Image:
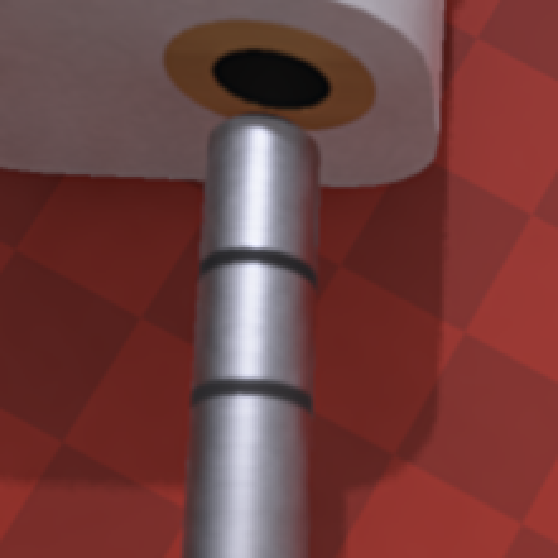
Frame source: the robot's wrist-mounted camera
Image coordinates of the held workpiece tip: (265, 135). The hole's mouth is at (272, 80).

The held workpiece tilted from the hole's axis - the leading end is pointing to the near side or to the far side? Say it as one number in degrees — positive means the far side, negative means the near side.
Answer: 8

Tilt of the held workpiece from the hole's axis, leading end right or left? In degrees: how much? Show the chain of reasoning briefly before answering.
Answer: Leading end at (265, 135)
20 mm back along its center line: (250, 460)
If it were straight, that would be at (242, 471)
The difference has a component of 6.7 px right
At about 19.01 px/mm, that's 6.7 / 19.01 = 0.4 mm
Its tail end leans asin(0.4 / 20) = 1° that way, so its leading end points left
Final answer: left, 1°

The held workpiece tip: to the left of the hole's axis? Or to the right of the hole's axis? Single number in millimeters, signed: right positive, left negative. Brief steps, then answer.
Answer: Leading end at (265, 135), hole at (272, 80)
Gap along the axis ≈ 3.5 mm
Pushed straight in, it lands at (269, 79)
Its miss has a component of 3.2 px left
Scale that way ≈ 17.68 px/mm
Offset = 3.2 / 17.68 = 0.2 mm
Final answer: -0.2

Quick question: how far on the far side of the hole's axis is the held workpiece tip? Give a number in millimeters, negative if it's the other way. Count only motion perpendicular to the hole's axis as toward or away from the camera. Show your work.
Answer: Leading end at (265, 135), hole at (272, 80)
Gap along the axis ≈ 3.5 mm
Pushed straight in, it lands at (269, 79)
Its miss has a component of 0.7 px to the near side
Scale that way ≈ 8.59 px/mm
Offset = 0.7 / 8.59 = 0.1 mm
Final answer: -0.1

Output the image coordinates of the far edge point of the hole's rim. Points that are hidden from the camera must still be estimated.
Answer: (270, 108)

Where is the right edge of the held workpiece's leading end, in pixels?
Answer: (304, 140)

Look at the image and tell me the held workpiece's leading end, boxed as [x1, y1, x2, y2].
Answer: [226, 112, 304, 157]

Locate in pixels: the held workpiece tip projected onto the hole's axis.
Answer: (268, 136)
